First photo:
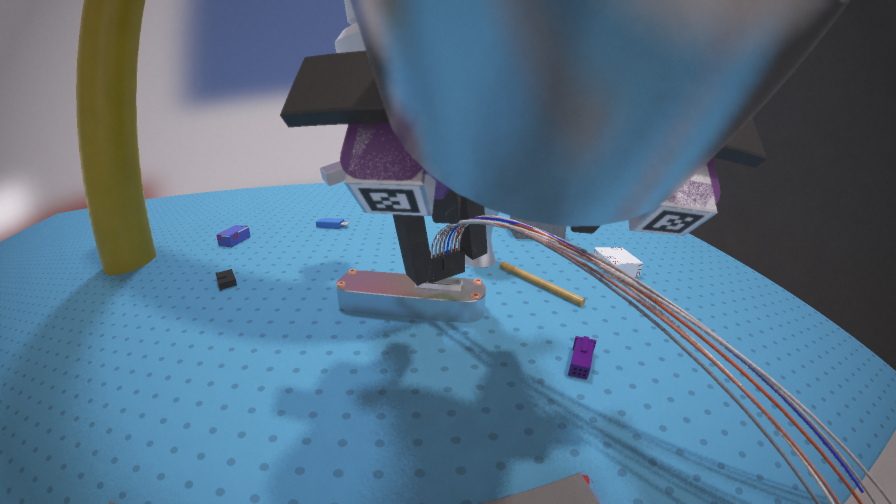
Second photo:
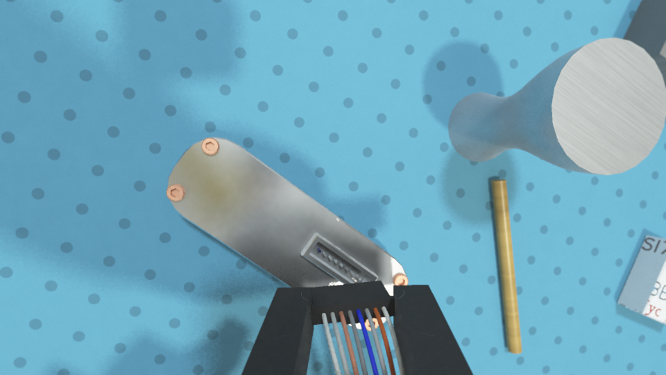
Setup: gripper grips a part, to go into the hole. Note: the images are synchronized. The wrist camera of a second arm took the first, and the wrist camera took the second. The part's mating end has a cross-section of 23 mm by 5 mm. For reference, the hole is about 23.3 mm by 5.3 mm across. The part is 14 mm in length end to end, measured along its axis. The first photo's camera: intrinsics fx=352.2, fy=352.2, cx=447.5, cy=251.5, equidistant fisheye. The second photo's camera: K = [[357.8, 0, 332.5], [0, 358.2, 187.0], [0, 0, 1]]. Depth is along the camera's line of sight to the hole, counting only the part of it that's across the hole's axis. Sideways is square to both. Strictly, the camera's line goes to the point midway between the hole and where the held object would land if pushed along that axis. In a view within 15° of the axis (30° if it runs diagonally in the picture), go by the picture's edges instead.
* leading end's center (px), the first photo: (445, 276)
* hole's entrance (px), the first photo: (439, 280)
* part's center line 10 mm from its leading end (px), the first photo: (445, 260)
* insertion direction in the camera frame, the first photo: [-0.01, 0.93, 0.37]
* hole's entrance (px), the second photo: (341, 266)
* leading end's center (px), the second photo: (346, 290)
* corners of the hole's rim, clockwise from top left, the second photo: (318, 241), (372, 278), (363, 291), (308, 254)
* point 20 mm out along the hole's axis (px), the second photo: (354, 287)
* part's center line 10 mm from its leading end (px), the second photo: (351, 304)
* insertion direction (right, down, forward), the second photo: [-0.17, -0.08, 0.98]
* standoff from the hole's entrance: 5.2 mm
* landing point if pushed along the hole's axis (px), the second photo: (343, 285)
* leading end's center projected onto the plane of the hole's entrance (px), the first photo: (445, 284)

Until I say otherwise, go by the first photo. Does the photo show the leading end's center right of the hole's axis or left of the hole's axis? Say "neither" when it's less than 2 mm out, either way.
right

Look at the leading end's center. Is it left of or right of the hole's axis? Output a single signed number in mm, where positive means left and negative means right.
-3.7

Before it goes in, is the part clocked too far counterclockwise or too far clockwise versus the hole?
counterclockwise

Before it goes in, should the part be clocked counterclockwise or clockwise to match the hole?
clockwise

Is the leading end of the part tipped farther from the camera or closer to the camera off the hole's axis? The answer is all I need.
farther

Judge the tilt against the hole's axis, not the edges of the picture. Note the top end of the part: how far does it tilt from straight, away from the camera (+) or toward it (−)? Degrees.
-4.9°

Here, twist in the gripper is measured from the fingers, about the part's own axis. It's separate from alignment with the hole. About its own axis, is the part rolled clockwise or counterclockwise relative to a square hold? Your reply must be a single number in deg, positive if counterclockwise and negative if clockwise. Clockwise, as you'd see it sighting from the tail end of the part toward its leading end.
0.9

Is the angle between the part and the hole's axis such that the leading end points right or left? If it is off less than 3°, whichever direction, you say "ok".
ok

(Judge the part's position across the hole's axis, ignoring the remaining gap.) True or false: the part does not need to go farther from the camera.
False

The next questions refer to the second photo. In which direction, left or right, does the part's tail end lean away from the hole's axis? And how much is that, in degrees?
left, 4.8°

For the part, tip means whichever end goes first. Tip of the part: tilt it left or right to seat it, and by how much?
Left by 4.8°
